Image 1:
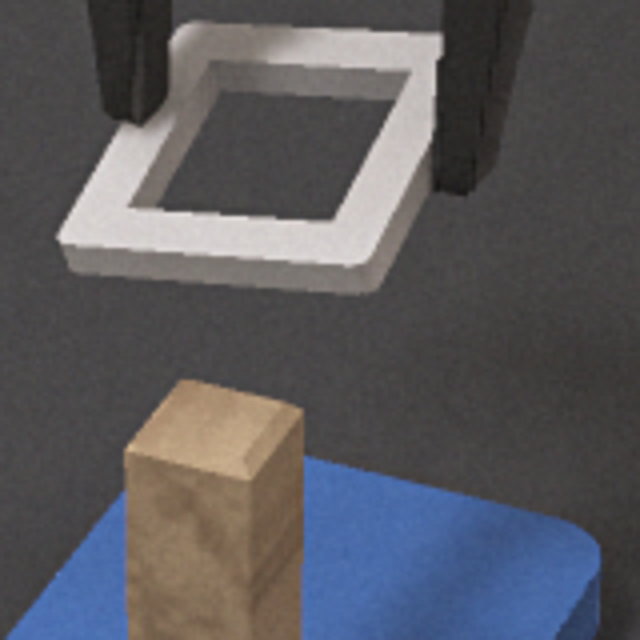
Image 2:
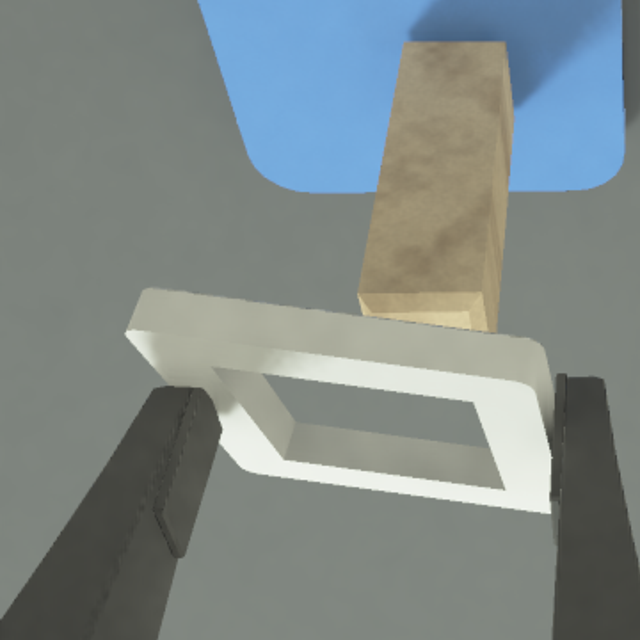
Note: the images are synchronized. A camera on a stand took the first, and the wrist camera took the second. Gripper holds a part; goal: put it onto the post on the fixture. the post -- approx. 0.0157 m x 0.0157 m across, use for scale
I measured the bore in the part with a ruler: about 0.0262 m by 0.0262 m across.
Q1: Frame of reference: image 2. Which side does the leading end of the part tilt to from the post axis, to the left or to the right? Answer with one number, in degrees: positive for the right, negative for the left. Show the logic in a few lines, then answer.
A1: Leading end at (382, 392)
10 mm back along its center line: (357, 479)
If it were straight, that would be at (370, 470)
The difference has a component of 12.1 px to the left
At about 9.94 px/mm, that's 12.1 / 9.94 = 1.2 mm
Its rear end leans asin(1.2 / 10) = 7° that way, so its leading end points to the right
Answer: 7

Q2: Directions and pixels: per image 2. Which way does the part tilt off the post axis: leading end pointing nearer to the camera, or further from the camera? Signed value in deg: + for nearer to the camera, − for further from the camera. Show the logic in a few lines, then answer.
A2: If it were straight, the part would be seen about 54° from end-on
It's seen about 70° from end-on
Its rear end leans 70 - 54 = 16° further from the camera, so its leading end points nearer to the camera
Answer: 16

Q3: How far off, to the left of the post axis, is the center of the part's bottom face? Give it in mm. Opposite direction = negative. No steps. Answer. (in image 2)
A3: 4.3

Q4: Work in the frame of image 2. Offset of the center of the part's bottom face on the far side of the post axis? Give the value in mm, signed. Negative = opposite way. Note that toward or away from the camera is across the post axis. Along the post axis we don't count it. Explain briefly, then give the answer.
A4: Image 2: leading end at (382, 392), post at (426, 342)
Image 1: leading end at (280, 170), post at (214, 417)
Let g be the gap along the axis, d the offset away from image 2's camera, and s the offset to the right in image 2
s ≈ -4.3 mm
In image 2 it looks 6.0 mm out along the axis: 0.78 g + 0.62 d + 0.01 s = 6.0
In image 1 it looks 28.5 mm out along the axis: 0.83 g - 0.45 d - 0.33 s = 28.5
Solving: g = 22.5 mm, d = -18.6 mm
Answer: -18.6
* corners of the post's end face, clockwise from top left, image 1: (187, 379), (284, 402), (242, 456), (144, 432)
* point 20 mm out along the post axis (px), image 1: (214, 270)
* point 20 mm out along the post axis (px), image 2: (410, 470)
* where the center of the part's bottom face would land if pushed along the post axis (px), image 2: (405, 242)
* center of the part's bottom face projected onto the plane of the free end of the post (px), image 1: (279, 334)

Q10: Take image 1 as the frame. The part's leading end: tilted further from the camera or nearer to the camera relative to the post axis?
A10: further
